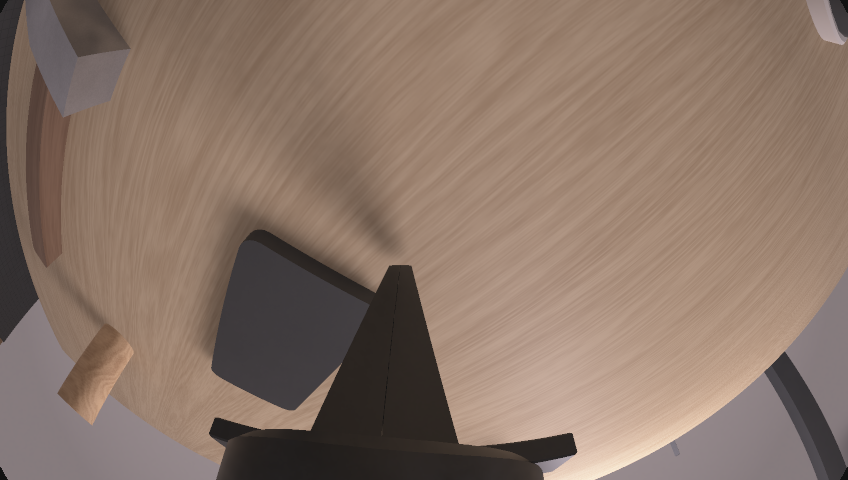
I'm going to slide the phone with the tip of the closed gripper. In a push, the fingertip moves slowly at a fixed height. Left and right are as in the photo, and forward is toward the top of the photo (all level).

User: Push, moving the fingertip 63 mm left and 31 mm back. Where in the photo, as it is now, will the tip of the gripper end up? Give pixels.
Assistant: (281, 314)

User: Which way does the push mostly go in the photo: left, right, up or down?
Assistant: left

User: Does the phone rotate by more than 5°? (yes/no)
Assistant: yes
